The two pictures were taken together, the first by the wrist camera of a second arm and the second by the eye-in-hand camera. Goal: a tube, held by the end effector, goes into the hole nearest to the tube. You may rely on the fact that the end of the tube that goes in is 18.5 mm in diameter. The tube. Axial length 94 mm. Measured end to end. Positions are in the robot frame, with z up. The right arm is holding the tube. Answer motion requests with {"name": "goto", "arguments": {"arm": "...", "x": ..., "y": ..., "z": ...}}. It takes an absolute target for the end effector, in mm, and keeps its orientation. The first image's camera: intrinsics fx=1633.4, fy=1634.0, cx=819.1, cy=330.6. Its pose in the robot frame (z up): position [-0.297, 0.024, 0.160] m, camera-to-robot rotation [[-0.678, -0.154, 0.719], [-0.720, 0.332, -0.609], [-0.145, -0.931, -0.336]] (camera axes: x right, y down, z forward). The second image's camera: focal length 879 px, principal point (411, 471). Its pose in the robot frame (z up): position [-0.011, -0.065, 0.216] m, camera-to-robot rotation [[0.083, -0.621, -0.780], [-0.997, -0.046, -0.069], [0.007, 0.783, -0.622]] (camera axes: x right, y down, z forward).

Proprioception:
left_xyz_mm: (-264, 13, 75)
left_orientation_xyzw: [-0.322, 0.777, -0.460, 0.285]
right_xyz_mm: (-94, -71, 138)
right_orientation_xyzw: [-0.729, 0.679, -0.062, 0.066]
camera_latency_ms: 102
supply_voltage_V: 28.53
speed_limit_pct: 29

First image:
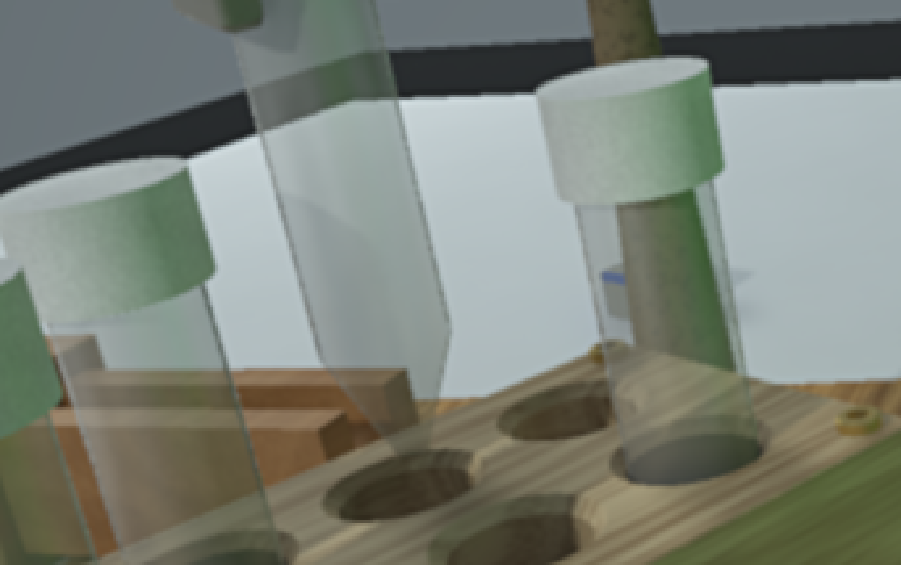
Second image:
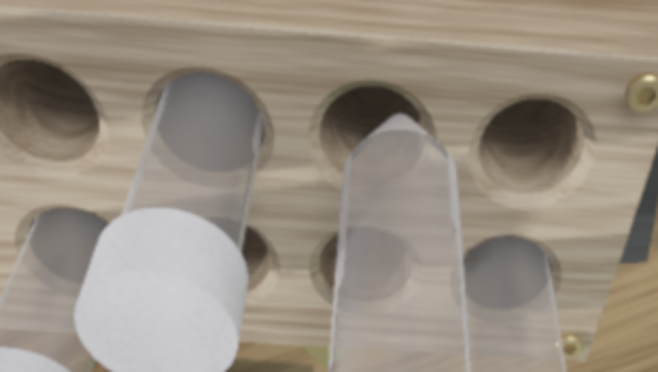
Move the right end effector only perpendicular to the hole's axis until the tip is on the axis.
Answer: {"name": "goto", "arguments": {"arm": "right", "x": -99, "y": -66, "z": 138}}
